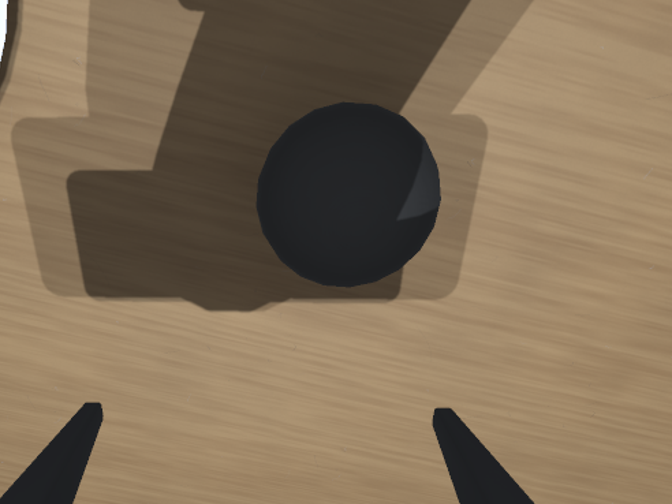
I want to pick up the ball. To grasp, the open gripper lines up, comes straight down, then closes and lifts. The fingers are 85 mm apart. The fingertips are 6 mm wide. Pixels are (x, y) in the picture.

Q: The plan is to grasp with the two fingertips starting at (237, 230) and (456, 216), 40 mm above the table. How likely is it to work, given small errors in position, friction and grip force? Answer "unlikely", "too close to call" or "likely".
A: likely
